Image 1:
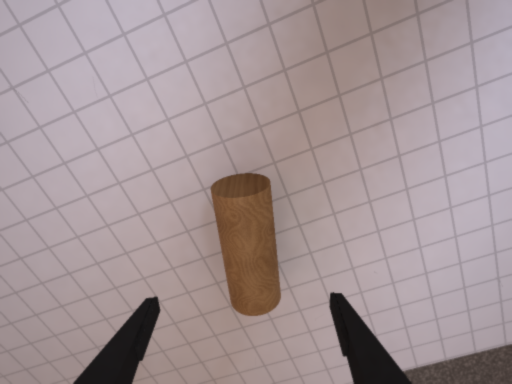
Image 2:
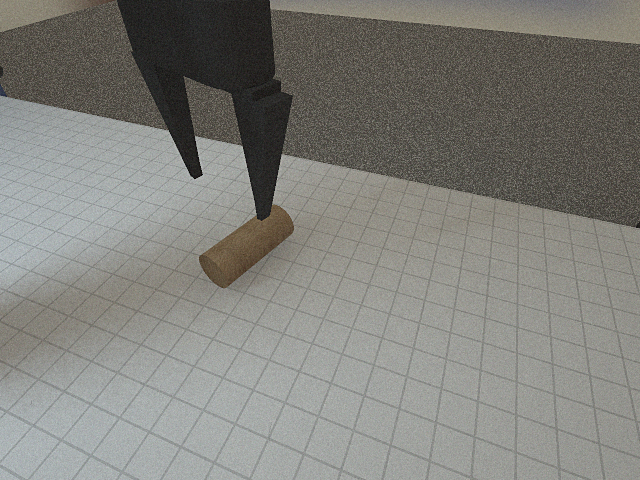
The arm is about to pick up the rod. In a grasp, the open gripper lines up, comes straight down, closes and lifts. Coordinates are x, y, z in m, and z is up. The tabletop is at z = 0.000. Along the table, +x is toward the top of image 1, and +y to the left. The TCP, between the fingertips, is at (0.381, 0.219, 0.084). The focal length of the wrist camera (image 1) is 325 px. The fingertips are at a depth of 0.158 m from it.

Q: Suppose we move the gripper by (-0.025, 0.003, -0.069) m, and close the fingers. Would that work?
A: Yes.

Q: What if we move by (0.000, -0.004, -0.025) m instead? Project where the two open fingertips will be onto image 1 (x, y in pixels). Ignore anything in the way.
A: (178, 270) and (327, 266)

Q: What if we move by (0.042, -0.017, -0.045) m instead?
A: (202, 187) and (351, 182)
